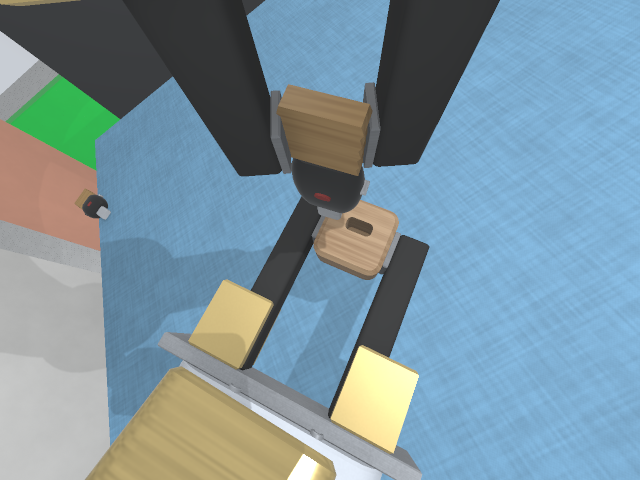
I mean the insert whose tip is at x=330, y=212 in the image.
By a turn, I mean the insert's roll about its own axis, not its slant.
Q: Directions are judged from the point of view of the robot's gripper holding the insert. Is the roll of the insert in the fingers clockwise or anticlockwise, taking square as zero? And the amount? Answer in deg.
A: 22° clockwise
